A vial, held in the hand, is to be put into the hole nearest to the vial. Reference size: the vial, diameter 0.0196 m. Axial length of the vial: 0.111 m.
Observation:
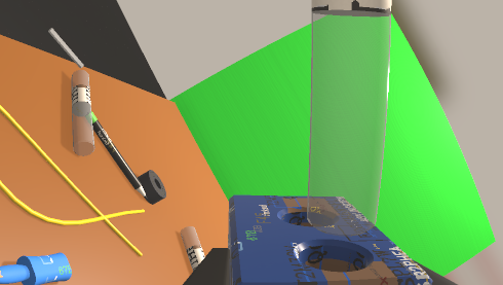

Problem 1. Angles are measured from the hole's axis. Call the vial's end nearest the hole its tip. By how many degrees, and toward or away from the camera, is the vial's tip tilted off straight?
9 degrees, away from the camera.

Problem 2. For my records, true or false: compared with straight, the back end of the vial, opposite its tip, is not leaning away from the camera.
True

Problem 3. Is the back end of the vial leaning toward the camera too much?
Yes

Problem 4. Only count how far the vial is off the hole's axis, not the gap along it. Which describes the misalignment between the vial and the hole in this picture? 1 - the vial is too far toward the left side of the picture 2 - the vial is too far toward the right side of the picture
2

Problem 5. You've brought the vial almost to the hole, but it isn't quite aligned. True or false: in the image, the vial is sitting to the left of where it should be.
False

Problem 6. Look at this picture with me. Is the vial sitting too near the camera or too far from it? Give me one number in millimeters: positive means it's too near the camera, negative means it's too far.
-1.4 mm

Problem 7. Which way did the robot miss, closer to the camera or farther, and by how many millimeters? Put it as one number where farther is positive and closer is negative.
+1.4 mm

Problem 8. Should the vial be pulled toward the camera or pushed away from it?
pulled
